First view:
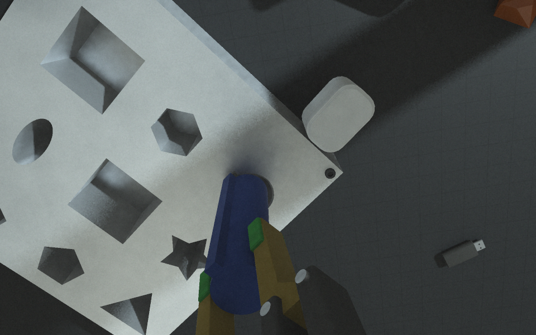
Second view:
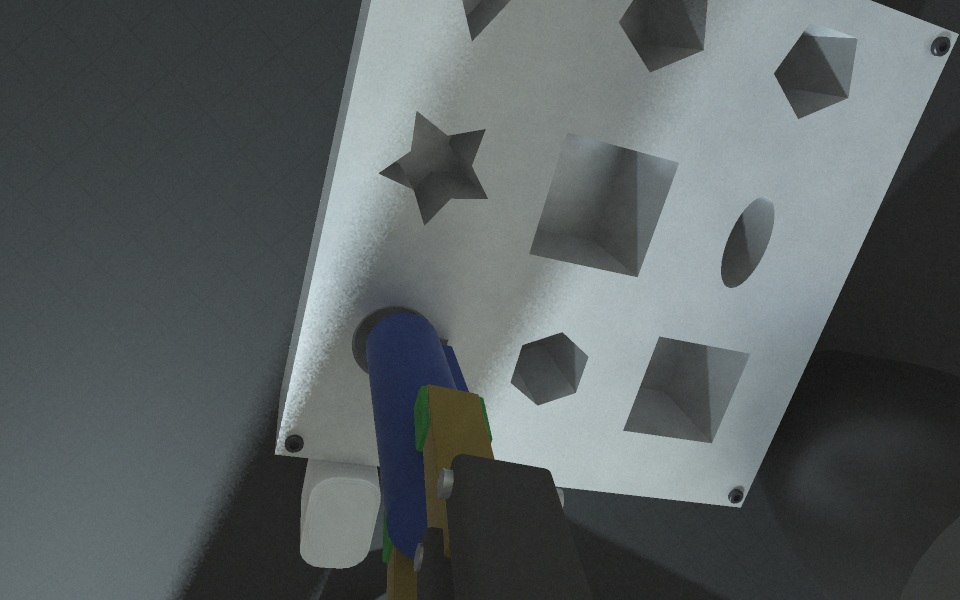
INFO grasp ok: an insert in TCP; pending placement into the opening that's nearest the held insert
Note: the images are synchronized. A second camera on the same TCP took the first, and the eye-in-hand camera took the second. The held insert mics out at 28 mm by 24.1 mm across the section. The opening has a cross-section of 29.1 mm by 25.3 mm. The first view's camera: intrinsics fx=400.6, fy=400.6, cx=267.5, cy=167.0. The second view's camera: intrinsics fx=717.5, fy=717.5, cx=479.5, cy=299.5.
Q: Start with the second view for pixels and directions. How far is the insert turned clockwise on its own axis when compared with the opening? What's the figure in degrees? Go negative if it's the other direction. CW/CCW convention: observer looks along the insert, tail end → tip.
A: 0
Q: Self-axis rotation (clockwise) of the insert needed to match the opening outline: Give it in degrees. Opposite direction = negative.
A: 0
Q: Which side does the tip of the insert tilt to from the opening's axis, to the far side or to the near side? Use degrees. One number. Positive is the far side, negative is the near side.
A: 0
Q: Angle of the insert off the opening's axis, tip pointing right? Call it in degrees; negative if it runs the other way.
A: +1
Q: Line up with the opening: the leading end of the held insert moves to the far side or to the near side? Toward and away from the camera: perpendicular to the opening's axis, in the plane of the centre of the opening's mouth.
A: near side
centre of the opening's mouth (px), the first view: (251, 194)
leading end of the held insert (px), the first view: (247, 193)
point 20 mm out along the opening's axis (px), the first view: (250, 210)
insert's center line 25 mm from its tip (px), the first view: (245, 213)
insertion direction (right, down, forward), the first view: [-0.01, -0.36, 0.93]
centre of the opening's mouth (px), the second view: (393, 343)
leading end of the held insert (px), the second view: (403, 346)
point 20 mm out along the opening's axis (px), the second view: (400, 371)
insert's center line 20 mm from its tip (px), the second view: (409, 374)
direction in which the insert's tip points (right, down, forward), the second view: [-0.20, -0.36, 0.91]
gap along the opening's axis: 0.0017 m
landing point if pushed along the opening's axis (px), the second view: (402, 344)
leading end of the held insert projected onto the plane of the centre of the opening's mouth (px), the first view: (247, 191)
